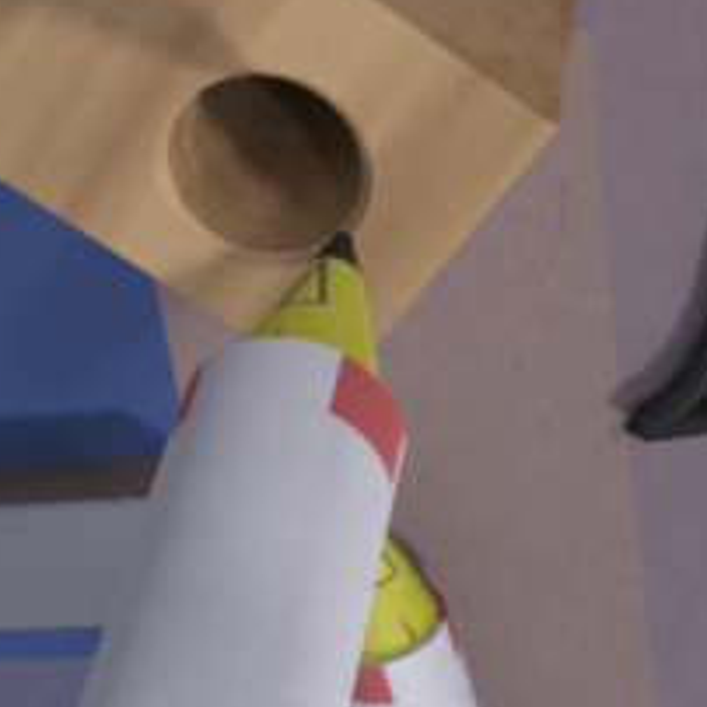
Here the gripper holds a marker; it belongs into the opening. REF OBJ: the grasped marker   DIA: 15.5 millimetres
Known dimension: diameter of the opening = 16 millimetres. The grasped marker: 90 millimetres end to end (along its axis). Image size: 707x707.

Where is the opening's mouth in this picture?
[262, 171]
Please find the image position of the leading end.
[342, 240]
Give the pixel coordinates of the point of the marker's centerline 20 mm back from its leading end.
[298, 405]
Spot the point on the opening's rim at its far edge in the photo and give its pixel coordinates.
[238, 252]
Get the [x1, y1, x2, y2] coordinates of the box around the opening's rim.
[166, 79, 361, 258]
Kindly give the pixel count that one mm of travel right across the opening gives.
12.5
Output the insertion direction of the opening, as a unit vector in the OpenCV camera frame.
[0.15, -0.66, 0.74]
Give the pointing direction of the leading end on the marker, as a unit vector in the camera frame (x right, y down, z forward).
[0.16, -0.71, 0.69]
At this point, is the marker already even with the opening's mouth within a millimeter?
no
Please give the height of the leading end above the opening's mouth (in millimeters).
11.4
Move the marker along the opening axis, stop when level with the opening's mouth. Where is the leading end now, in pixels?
[363, 166]
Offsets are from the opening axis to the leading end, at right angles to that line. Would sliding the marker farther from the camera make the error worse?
No
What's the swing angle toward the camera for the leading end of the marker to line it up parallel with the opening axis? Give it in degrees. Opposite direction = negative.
-4
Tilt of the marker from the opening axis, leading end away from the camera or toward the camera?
toward
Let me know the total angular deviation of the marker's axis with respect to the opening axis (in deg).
4
